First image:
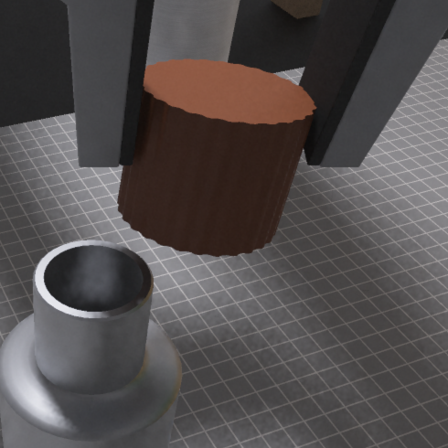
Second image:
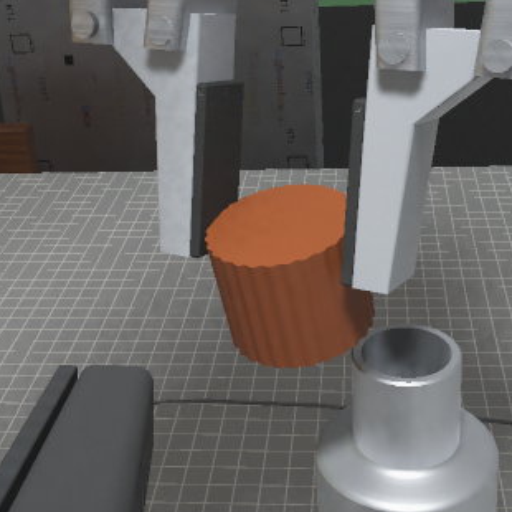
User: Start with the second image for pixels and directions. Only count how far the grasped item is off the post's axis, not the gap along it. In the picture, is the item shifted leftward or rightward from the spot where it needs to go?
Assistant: It's shifted leftward.
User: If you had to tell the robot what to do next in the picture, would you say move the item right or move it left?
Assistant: I'd say move it right.
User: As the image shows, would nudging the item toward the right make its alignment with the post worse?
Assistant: No
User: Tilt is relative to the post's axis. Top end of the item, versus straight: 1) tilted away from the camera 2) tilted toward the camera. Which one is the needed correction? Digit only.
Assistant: 1
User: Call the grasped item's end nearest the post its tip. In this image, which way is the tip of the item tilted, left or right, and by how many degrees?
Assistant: Right, 8 degrees
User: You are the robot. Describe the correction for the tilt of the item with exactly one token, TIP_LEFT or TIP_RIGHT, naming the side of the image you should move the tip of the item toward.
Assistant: TIP_LEFT
